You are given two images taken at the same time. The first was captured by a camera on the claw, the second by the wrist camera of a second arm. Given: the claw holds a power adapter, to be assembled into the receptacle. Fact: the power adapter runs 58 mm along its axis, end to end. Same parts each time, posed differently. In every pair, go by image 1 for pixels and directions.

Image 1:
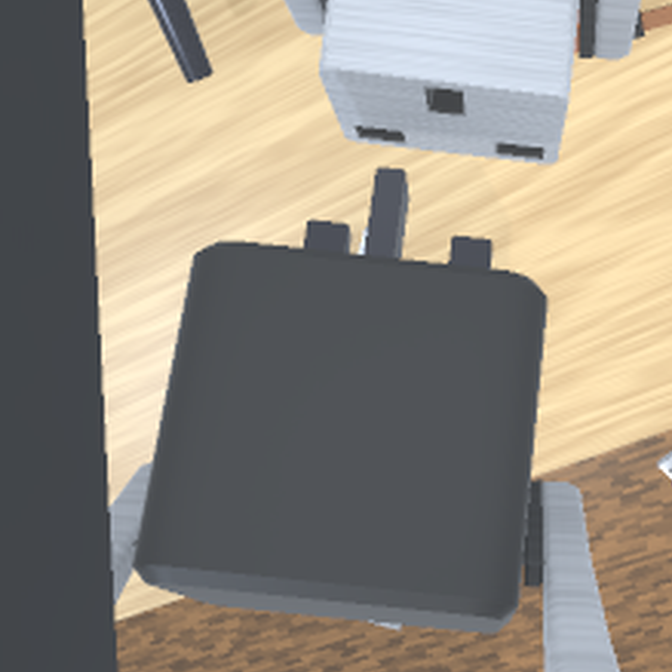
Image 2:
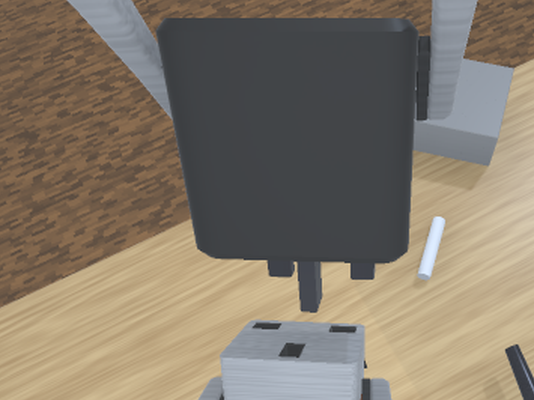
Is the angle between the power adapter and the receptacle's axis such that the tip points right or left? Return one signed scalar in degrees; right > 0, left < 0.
1
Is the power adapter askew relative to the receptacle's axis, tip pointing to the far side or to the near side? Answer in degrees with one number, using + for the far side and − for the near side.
11
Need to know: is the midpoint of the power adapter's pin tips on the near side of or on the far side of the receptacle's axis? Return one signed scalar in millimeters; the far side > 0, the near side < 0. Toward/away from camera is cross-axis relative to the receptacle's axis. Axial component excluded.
-1.4
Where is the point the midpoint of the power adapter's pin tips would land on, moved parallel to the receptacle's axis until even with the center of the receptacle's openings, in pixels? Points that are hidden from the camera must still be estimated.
[409, 111]
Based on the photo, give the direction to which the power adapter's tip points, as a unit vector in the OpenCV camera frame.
[0.10, -0.96, 0.27]

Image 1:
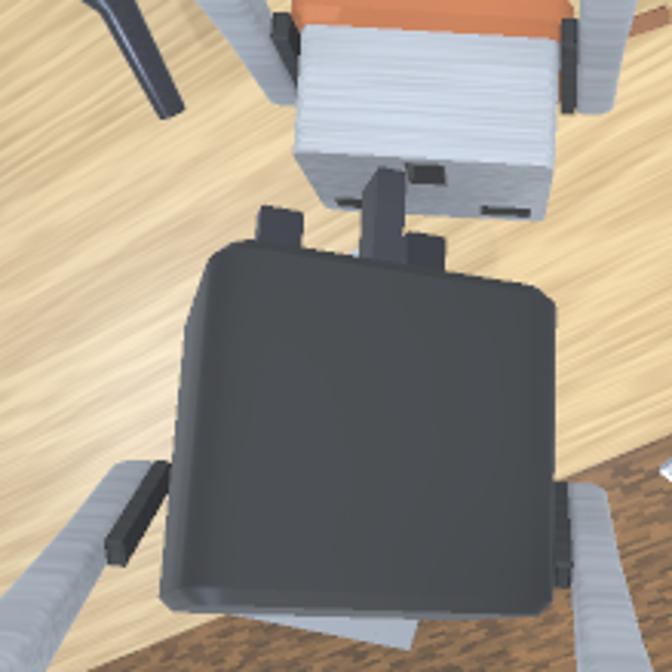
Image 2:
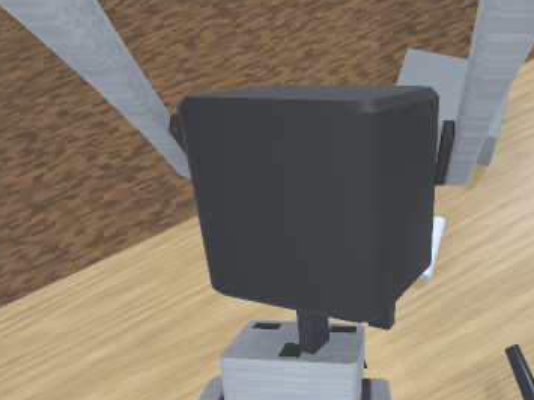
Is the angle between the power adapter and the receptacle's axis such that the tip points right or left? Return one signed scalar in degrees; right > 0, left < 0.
-1
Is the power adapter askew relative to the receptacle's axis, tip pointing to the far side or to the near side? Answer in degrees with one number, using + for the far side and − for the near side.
9
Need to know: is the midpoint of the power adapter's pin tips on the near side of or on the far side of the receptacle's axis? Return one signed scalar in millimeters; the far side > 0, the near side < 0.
1.2
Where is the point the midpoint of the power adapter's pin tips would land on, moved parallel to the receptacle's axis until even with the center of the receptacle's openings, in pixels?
[370, 187]
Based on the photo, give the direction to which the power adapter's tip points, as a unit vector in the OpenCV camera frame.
[0.02, -0.97, 0.23]

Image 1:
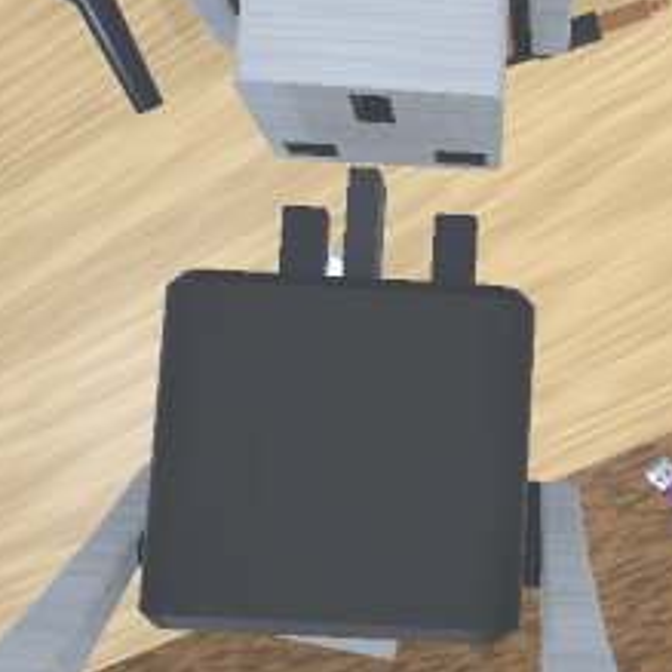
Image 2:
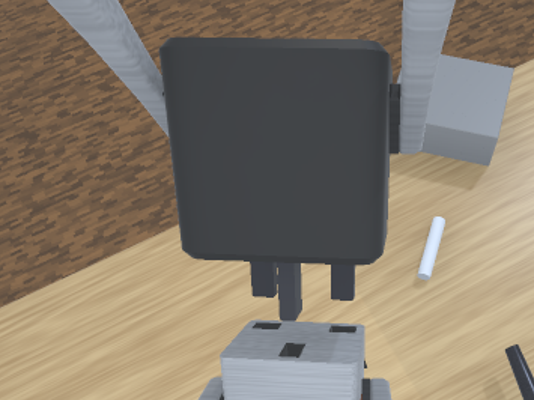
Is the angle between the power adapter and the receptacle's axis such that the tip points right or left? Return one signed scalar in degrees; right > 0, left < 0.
0
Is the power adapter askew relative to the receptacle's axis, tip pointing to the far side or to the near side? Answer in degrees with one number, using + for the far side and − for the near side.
0
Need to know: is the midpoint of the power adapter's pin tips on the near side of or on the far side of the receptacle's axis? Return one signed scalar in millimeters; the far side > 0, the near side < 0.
0.0
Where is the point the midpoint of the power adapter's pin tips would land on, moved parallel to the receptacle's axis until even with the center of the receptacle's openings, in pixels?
[379, 130]
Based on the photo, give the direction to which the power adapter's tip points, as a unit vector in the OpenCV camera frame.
[0.05, -0.99, 0.10]

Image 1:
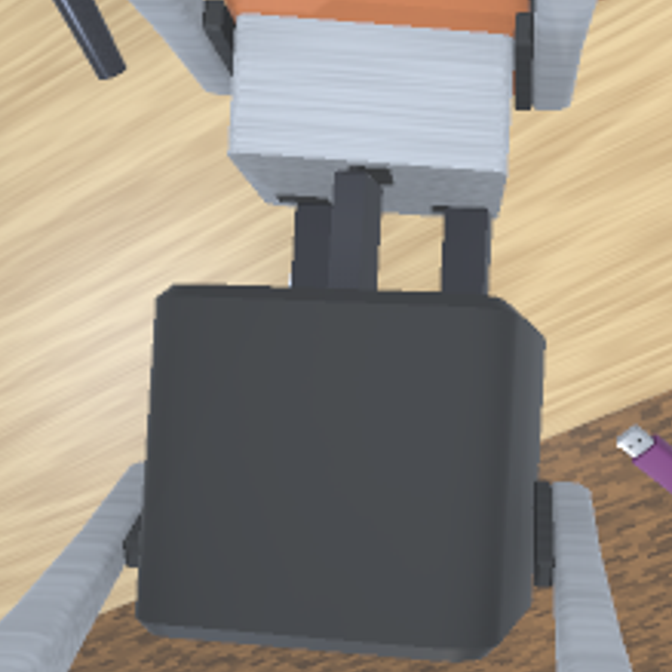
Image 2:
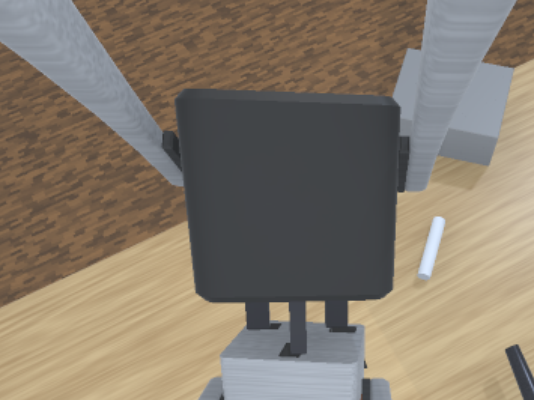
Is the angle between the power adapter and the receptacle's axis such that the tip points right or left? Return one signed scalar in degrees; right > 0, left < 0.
0
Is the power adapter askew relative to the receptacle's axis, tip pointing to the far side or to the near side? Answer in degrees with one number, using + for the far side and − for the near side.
0
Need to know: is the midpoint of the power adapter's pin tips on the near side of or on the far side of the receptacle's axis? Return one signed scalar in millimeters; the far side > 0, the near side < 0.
0.1
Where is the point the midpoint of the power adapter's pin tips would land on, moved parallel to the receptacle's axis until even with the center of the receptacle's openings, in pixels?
[376, 190]
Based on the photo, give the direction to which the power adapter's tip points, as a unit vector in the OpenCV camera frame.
[0.06, -1.00, 0.03]

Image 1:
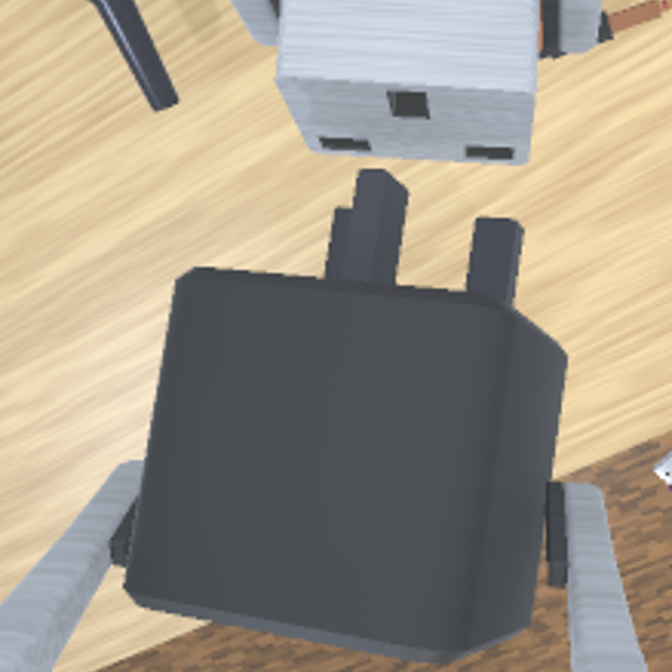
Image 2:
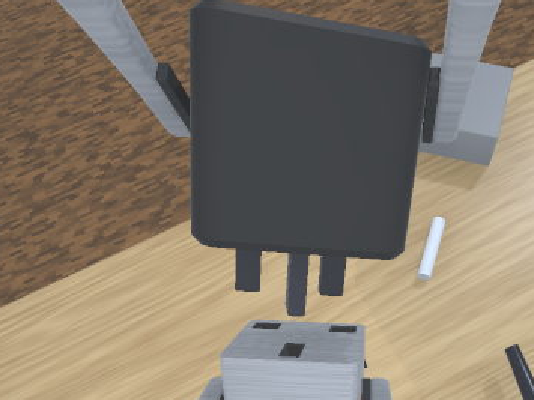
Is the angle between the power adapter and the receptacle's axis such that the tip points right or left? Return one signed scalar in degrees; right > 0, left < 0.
5
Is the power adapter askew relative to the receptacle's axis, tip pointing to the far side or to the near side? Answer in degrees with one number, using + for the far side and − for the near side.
-2
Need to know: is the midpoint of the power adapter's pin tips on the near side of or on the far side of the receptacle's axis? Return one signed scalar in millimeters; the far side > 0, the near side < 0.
-5.3
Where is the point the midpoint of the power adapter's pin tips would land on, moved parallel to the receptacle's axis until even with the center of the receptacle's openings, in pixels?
[410, 111]
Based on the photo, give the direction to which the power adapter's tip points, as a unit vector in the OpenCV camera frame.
[0.14, -0.99, 0.07]

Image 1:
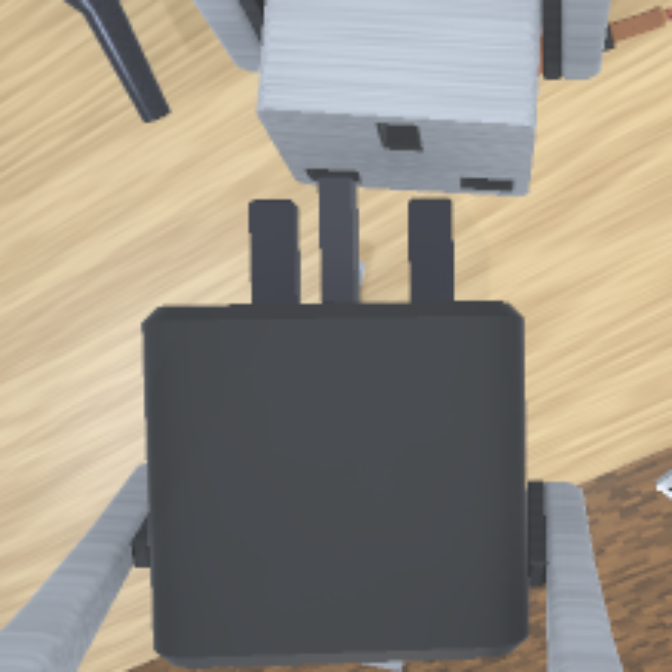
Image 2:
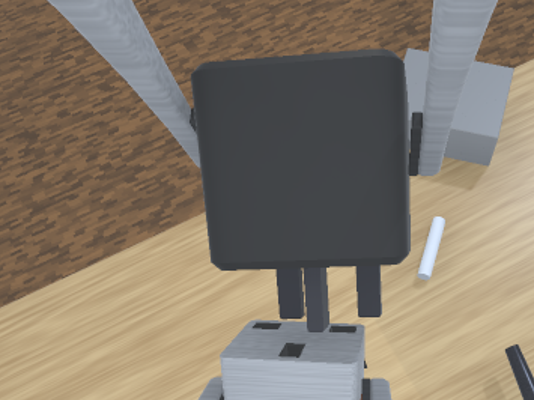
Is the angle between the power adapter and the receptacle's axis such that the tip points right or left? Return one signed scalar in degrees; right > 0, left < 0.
-5
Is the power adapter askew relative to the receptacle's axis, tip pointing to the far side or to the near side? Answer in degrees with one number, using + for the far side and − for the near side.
-8
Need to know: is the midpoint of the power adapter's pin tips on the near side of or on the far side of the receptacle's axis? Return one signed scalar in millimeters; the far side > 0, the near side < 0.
-0.7
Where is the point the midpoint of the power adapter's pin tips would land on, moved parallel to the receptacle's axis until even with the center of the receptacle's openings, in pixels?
[347, 150]
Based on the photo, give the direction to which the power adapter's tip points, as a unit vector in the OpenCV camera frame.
[-0.02, -1.00, -0.05]
